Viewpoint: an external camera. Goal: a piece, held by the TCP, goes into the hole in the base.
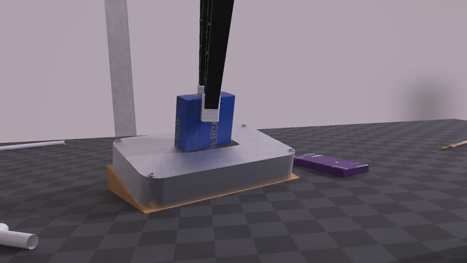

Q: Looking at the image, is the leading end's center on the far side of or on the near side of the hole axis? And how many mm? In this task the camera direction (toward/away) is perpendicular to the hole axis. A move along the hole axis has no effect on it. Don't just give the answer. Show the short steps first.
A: Leading end at [203, 144], hole at [208, 144]
Gap along the axis ≈ 0.1 mm
Pushed straight in, it lands at [203, 144]
Its miss has a component of 0.4 px to the near side
Scale that way ≈ 0.47 px/mm
Offset = 0.4 / 0.47 = 0.9 mm
Answer: near side, 0.9 mm
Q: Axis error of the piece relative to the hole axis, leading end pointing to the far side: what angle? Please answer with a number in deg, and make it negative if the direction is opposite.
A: 0
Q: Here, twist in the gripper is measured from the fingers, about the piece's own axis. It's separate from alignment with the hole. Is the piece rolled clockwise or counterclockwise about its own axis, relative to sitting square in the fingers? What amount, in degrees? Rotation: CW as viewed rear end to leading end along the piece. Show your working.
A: Across its leading end, its midline runs from [179, 149] to [225, 140]
Square in the fingers, that would run from [174, 144] to [230, 144]
So it's rolled about 29° counterclockwise
Answer: counterclockwise, 29°
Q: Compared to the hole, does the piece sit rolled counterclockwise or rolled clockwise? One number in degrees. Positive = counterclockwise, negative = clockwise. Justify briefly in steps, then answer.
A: Across its leading end, its midline runs from [179, 149] to [225, 140]
Matched to the hole, that would run from [177, 148] to [227, 141]
So it's rolled about 7° counterclockwise
Answer: 7
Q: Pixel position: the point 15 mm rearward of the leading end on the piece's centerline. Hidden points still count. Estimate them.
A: [204, 125]
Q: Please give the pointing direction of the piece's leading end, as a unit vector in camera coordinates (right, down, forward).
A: [-0.09, 0.94, 0.32]
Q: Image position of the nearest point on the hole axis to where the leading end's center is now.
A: [208, 144]
